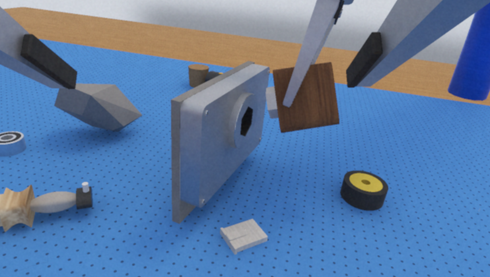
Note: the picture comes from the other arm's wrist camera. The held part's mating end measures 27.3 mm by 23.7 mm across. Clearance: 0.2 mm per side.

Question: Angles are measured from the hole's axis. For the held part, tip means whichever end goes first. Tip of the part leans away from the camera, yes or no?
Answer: No
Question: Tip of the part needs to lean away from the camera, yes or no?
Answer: Yes
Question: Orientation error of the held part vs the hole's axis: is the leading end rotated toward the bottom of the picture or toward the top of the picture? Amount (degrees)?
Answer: 21.8° down
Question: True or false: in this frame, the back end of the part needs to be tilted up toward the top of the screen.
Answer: False
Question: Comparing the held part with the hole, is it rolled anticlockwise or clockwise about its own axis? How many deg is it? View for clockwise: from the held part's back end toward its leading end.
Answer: 22.8° clockwise
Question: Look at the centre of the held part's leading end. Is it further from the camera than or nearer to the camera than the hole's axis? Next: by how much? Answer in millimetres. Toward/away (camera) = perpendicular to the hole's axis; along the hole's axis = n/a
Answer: Hard to tell from this view: somewhere between 4 mm nearer and 8 mm further. I'd look again from closer, or from another side.
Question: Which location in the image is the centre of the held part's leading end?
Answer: [268, 103]
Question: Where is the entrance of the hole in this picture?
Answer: [246, 121]
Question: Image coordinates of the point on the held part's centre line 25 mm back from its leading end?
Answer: [297, 98]
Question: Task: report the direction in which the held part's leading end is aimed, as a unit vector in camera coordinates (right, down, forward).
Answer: [-0.98, 0.13, 0.18]
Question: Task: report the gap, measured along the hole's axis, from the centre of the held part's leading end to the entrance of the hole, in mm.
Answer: 14
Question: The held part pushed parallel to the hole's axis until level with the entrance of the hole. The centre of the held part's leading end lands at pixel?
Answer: [253, 99]
